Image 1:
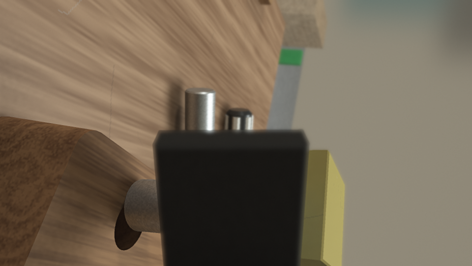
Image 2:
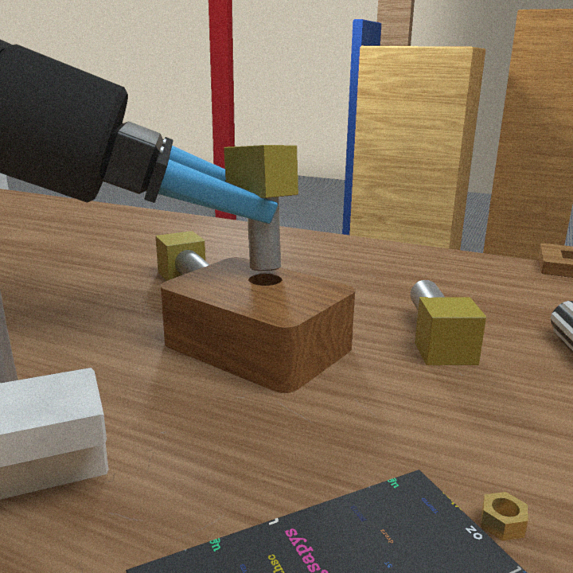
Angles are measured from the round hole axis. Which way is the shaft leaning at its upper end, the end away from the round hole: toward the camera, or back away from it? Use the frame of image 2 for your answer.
Back away from it
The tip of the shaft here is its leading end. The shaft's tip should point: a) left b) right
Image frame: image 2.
a
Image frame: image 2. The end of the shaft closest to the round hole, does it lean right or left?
It leans right.
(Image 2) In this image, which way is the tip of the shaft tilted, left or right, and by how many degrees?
Right, 2 degrees
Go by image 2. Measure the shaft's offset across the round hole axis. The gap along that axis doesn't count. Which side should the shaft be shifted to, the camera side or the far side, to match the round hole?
The camera side, 9.2 mm.
